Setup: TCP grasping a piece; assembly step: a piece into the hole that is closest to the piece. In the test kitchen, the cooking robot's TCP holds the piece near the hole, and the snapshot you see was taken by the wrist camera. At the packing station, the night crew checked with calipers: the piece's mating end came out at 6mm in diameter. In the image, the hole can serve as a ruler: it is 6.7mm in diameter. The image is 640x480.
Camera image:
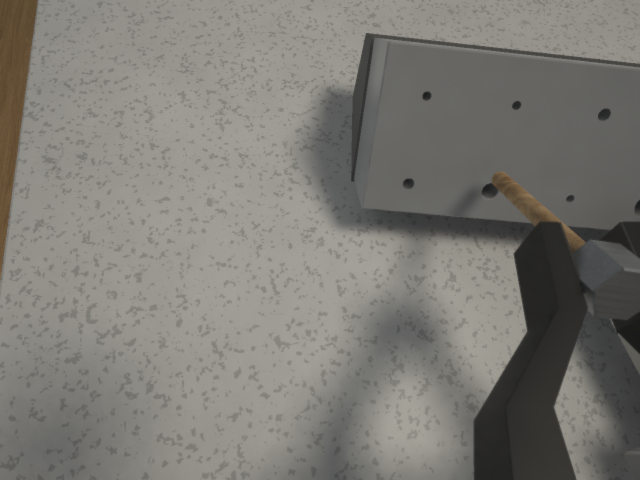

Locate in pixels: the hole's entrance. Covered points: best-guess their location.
(490, 191)

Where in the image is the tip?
(499, 178)

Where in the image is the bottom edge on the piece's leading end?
(497, 186)

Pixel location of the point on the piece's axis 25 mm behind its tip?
(528, 205)

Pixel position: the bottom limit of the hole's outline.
(488, 198)

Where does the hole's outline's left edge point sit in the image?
(482, 191)

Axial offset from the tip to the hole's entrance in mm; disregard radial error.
8 mm

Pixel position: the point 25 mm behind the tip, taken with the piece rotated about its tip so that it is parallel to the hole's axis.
(529, 204)

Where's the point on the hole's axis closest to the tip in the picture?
(497, 198)

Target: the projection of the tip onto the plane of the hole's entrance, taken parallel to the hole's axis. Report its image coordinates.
(491, 172)

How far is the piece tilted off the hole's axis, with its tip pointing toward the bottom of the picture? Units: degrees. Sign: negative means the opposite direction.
-1

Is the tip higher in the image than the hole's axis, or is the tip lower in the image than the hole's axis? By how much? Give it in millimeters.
8 mm higher

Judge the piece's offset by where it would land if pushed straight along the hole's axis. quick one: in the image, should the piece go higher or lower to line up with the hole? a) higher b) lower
b

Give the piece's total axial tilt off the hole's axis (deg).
1

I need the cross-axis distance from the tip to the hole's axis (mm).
8
